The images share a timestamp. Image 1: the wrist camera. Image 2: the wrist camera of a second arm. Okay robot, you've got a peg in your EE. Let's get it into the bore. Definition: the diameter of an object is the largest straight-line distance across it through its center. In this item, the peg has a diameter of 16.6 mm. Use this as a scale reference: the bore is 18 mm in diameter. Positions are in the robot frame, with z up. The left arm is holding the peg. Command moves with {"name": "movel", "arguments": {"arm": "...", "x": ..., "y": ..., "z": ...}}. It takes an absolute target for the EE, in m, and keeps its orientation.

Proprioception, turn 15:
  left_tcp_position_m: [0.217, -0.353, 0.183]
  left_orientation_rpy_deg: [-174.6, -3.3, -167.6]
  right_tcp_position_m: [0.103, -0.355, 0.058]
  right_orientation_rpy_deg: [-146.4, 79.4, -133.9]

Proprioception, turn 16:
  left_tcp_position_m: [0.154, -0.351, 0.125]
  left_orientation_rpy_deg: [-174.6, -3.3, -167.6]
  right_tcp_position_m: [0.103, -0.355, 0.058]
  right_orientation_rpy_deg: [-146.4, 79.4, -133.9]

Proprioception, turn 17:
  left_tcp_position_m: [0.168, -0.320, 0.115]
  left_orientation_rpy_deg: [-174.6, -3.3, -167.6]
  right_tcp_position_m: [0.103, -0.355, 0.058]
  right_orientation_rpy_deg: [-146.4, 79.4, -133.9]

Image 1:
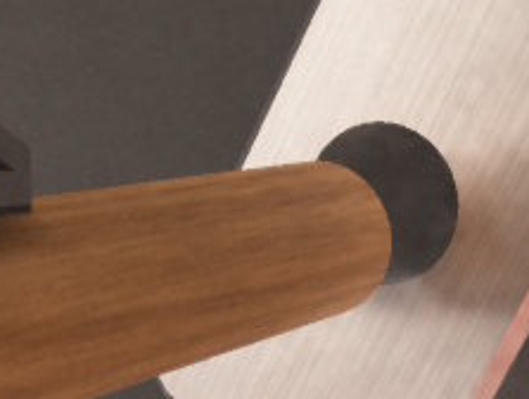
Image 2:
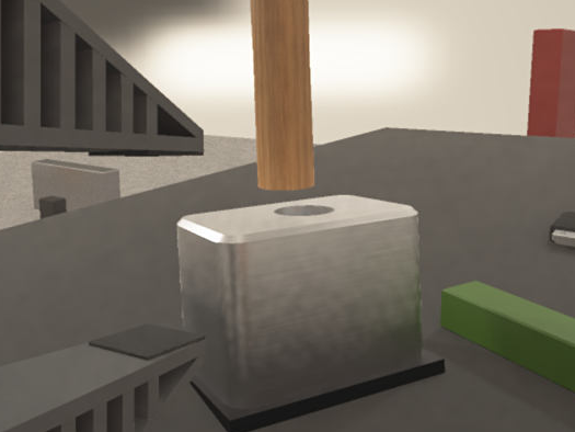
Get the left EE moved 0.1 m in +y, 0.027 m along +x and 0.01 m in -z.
{"name": "movel", "arguments": {"arm": "left", "x": 0.195, "y": -0.220, "z": 0.105}}
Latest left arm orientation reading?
[-174.6, -3.3, -167.6]
